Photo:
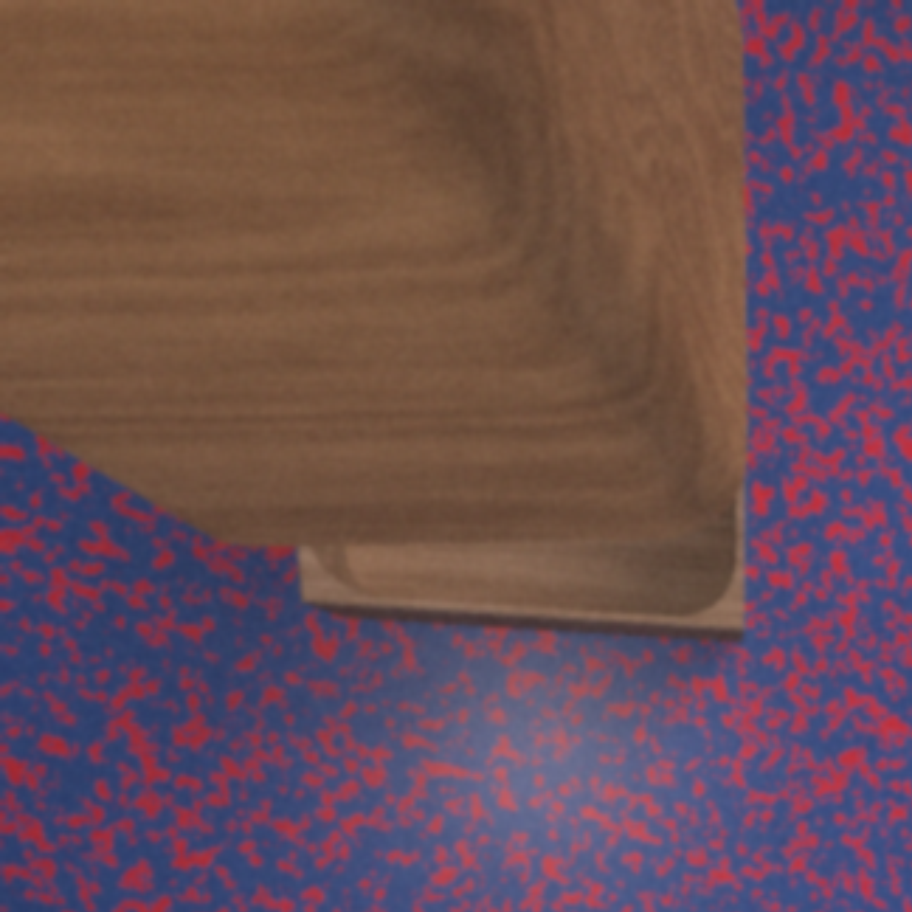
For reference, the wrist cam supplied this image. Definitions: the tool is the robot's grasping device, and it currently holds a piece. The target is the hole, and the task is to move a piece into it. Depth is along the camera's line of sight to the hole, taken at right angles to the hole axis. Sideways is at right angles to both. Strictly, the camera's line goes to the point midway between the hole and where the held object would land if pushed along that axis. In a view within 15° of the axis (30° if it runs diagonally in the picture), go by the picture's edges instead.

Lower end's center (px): (453, 251)
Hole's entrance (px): (523, 390)
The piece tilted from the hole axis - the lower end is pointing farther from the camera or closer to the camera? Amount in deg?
18 degrees closer
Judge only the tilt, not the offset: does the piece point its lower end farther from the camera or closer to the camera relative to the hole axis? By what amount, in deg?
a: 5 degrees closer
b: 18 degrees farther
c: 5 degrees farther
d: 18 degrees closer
d
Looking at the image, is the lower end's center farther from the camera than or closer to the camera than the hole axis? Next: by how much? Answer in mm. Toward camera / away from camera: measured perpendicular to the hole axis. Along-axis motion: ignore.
1.9 mm closer
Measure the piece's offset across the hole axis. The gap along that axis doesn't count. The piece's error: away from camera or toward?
Toward the camera.
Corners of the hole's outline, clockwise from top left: (275, 124), (733, 192), (736, 620), (309, 592)
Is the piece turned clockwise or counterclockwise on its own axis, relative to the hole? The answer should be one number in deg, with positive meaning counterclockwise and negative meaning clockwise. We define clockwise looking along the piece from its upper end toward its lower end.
2
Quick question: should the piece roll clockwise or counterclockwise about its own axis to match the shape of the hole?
Clockwise
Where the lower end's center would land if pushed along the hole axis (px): (532, 405)
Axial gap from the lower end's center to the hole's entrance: 50.6 mm
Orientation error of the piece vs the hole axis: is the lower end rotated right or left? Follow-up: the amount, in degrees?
8 degrees right
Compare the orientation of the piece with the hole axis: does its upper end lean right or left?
Left
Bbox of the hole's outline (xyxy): [275, 124, 736, 620]
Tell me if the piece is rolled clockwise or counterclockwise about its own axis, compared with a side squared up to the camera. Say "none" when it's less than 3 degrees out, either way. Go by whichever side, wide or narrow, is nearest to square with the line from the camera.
Clockwise
